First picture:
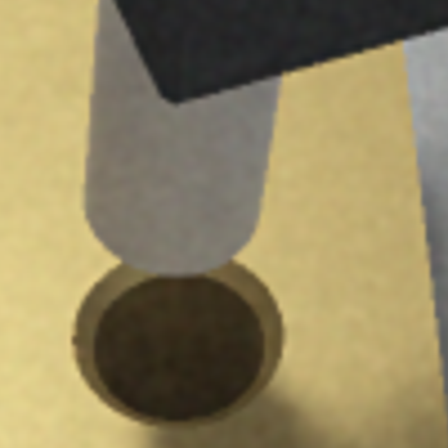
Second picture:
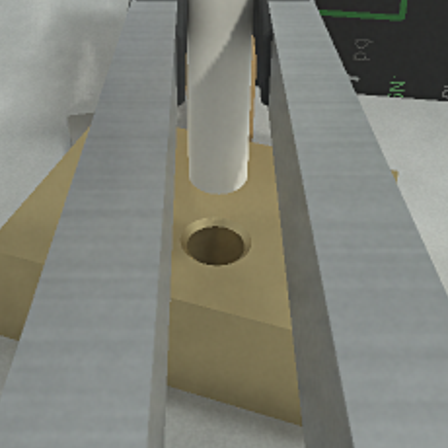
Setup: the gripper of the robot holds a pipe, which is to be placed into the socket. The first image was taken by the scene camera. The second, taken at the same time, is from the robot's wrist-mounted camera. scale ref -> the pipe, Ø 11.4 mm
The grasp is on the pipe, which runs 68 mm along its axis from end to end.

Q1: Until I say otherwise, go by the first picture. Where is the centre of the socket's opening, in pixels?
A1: [178, 336]
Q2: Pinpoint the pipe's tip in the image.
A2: [172, 201]
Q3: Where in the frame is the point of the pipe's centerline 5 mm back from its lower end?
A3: [177, 155]
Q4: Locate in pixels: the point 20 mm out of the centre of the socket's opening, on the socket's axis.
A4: [167, 171]
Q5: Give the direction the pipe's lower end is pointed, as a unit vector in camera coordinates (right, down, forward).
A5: [-0.10, 0.54, 0.84]
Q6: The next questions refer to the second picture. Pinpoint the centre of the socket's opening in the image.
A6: [215, 240]
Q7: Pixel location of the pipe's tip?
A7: [217, 173]
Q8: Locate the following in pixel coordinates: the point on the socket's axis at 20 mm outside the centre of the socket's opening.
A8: [218, 157]
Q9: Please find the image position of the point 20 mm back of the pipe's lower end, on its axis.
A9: [219, 89]
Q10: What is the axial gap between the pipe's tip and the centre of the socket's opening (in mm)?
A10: 16.4
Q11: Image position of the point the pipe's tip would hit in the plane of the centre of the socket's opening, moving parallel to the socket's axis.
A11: [216, 240]
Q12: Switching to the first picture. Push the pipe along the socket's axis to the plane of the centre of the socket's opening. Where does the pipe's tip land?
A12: [180, 335]
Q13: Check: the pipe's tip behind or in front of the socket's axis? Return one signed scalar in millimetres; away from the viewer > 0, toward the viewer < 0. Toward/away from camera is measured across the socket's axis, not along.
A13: +0.1
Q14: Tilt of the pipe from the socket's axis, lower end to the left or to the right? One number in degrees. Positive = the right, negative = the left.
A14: -6
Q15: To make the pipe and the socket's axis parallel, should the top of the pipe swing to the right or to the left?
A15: left
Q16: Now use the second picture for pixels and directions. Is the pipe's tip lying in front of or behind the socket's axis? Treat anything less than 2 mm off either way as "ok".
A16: ok
